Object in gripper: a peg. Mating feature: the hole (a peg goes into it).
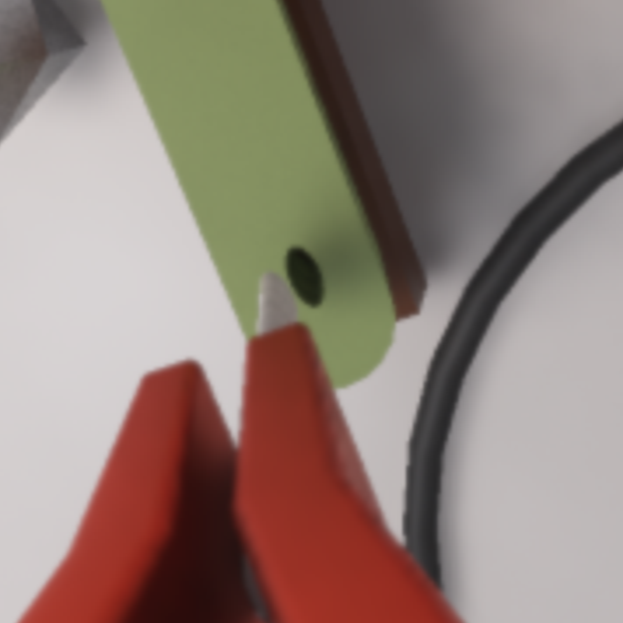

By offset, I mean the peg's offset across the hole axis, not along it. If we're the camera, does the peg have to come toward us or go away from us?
toward us
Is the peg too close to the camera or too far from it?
Too far
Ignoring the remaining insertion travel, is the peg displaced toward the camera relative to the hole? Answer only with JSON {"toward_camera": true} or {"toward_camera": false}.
{"toward_camera": false}
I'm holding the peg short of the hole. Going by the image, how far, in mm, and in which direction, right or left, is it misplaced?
3.5 mm, left
